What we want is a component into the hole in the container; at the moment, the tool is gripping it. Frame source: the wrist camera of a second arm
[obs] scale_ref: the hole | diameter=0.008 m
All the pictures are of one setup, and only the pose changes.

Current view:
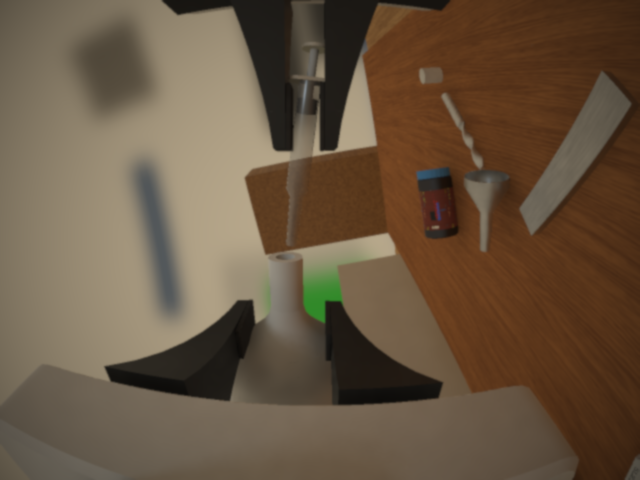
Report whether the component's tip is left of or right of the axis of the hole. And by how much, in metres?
0.003 m right

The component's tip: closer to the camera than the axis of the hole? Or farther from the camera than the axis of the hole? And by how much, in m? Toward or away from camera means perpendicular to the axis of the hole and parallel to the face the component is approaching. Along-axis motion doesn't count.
0.008 m farther

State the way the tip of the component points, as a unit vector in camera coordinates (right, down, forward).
[-0.12, 0.96, 0.25]

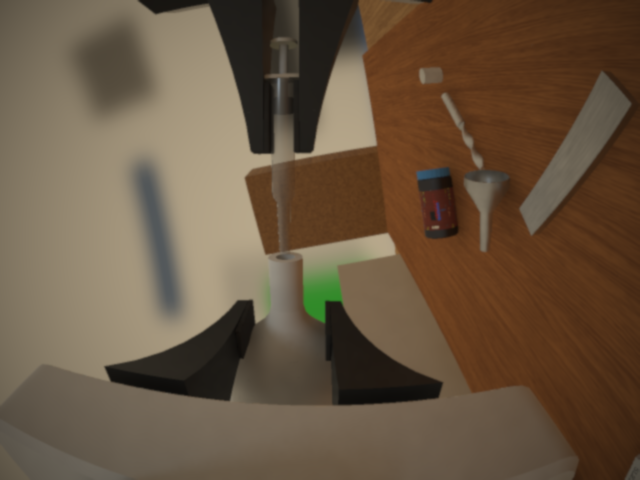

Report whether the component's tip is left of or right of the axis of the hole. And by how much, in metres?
0.000 m

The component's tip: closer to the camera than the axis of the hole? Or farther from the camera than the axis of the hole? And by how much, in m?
0.000 m

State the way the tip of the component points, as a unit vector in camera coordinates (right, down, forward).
[0.00, 0.97, 0.25]

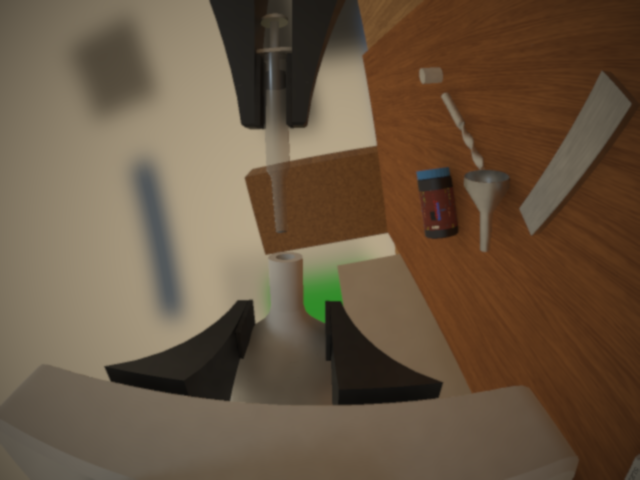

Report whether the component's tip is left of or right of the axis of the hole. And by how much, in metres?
0.001 m left

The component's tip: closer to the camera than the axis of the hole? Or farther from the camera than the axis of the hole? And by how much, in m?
0.004 m closer

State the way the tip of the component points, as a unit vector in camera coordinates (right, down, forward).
[0.04, 0.98, 0.21]

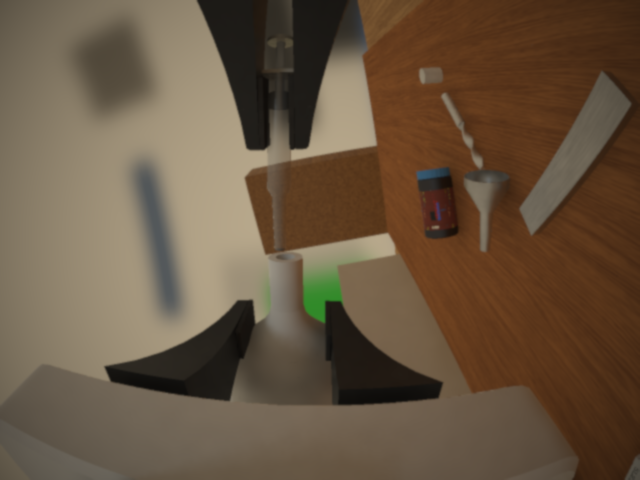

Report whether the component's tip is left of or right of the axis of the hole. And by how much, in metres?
0.002 m left

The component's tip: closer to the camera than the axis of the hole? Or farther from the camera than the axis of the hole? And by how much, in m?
0.003 m closer

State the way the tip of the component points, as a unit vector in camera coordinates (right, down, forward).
[0.00, 0.98, 0.18]

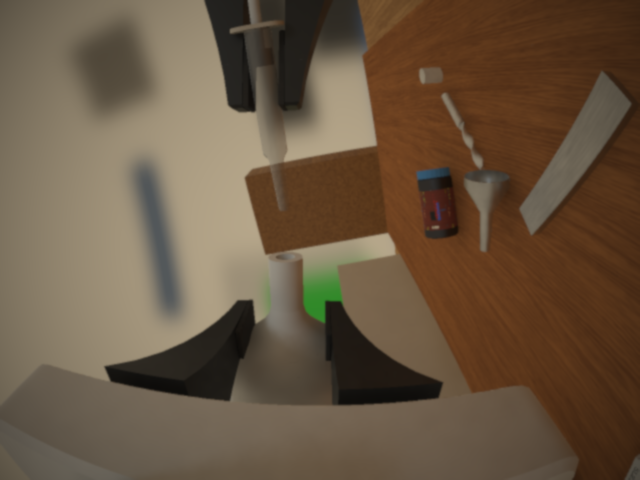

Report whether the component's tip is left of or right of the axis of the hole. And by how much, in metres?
0.000 m

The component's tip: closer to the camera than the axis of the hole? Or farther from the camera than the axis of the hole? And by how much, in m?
0.002 m farther

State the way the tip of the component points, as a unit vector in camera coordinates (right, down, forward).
[0.09, 0.82, 0.56]

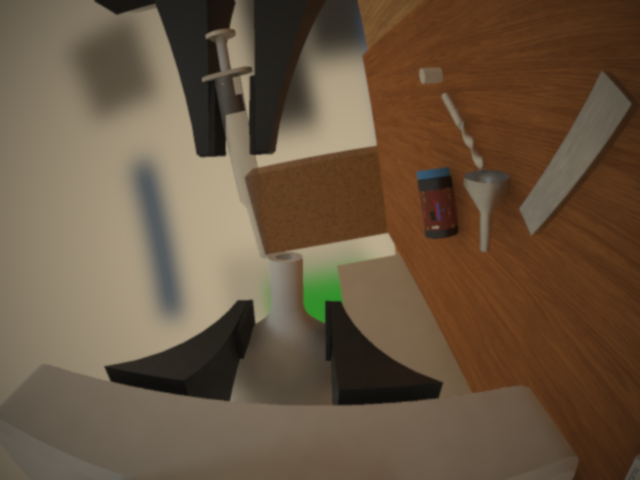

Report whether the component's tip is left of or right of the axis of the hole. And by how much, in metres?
0.008 m left

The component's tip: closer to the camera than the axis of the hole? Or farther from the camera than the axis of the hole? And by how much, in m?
0.004 m closer

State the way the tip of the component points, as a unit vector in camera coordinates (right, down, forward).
[0.15, 0.91, 0.39]

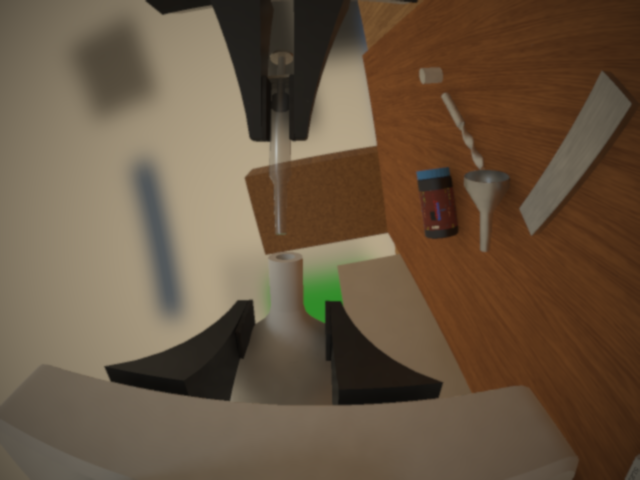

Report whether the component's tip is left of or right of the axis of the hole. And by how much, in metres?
0.001 m left

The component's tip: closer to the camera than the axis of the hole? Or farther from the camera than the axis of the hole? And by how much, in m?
0.001 m closer

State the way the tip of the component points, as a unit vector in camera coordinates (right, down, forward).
[0.03, 0.99, -0.10]

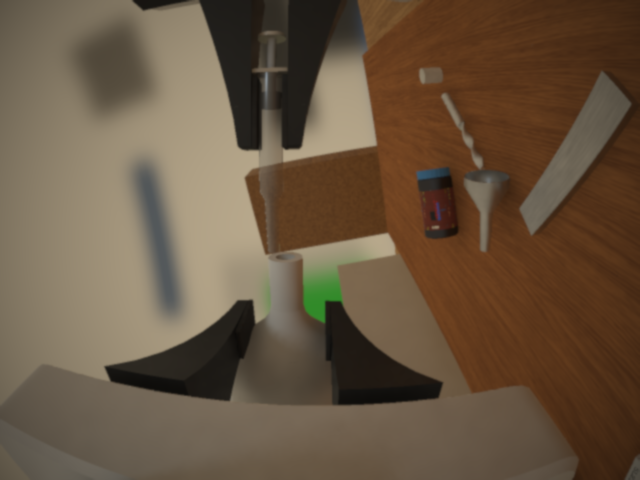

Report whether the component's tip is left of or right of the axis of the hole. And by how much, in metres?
0.005 m left

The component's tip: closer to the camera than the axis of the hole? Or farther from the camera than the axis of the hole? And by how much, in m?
0.003 m closer

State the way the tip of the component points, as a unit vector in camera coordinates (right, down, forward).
[0.00, 0.97, 0.25]
